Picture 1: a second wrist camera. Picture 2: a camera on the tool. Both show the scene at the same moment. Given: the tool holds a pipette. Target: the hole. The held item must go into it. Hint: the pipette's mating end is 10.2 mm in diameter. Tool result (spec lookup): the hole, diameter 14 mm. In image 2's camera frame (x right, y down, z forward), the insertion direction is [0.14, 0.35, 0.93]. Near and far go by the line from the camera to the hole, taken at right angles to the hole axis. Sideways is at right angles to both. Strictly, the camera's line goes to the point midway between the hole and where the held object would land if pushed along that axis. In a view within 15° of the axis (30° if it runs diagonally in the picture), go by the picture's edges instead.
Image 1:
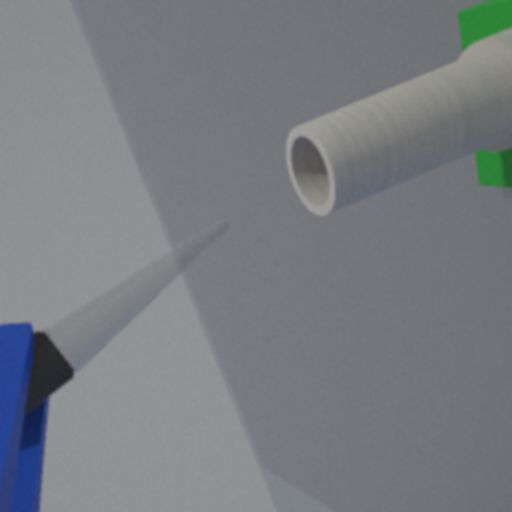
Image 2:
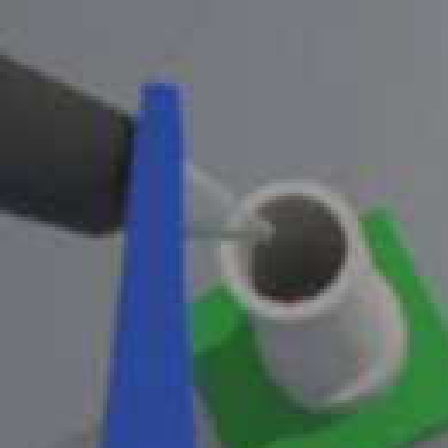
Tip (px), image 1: (225, 223)
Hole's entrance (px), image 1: (309, 172)
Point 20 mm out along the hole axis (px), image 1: (216, 210)
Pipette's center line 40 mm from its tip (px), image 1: (55, 354)
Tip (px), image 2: (264, 233)
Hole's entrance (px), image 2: (290, 248)
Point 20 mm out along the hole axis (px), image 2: (264, 195)
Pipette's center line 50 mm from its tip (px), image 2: (44, 151)
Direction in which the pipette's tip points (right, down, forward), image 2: [0.32, 0.18, 0.93]
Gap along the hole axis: 20 mm
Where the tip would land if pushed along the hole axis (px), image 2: (290, 283)
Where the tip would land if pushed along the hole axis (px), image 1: (322, 182)
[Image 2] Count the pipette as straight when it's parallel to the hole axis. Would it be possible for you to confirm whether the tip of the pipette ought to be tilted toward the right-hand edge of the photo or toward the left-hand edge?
It ought to be tilted toward the left-hand edge.
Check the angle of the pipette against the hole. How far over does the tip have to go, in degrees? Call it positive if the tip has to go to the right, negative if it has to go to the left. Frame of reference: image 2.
-14°
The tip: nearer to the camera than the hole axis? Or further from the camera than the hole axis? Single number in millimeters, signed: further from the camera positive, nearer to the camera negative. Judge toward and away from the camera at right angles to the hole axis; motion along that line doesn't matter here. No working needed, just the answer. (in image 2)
-4
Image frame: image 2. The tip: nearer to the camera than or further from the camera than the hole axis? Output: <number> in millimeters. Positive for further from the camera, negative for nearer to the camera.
-4
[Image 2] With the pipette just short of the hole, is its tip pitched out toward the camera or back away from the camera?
Back away from the camera
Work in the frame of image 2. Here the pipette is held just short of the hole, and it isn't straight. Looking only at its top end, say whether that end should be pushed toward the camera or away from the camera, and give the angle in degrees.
Away from the camera, 4°
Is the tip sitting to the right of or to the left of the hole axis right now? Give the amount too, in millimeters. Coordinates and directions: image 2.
Left, 2 mm
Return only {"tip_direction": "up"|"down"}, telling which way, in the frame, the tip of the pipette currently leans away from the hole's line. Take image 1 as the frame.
{"tip_direction": "up"}
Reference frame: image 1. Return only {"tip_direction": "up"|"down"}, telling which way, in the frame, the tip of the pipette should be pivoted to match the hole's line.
{"tip_direction": "down"}
